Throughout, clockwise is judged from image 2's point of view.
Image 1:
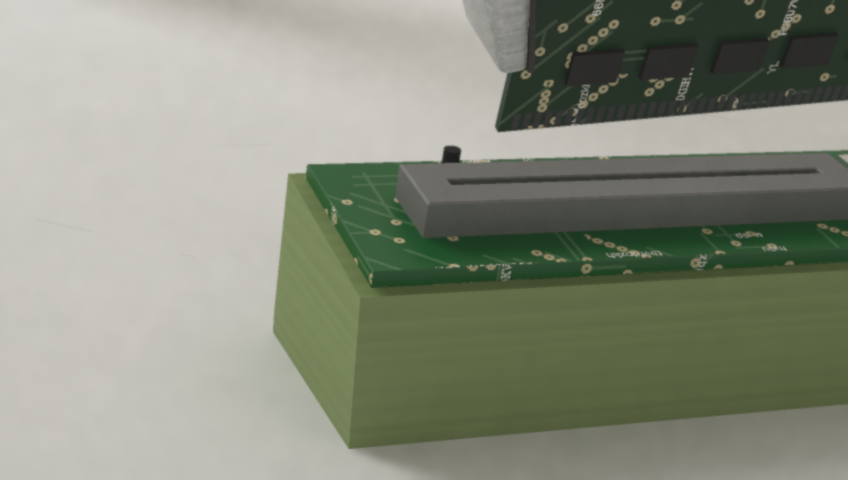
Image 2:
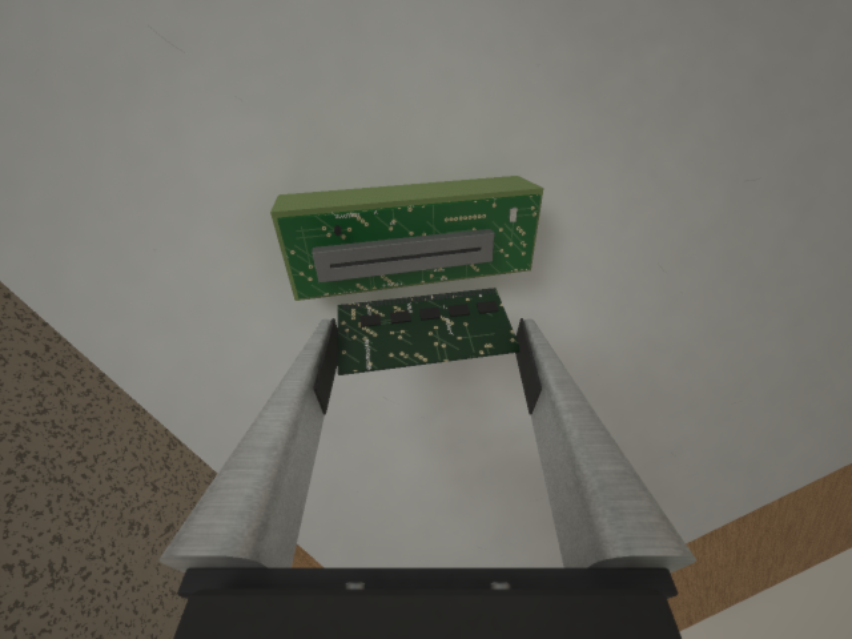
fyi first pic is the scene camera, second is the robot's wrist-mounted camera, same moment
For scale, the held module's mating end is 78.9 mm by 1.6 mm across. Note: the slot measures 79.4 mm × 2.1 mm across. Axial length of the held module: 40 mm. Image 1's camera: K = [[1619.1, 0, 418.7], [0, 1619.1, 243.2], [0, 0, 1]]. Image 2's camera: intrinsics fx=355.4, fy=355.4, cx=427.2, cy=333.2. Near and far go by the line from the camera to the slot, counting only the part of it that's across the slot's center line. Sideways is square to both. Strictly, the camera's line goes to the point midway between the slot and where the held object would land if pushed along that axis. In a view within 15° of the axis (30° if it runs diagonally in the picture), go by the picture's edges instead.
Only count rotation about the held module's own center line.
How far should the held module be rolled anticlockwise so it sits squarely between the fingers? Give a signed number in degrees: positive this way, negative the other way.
0
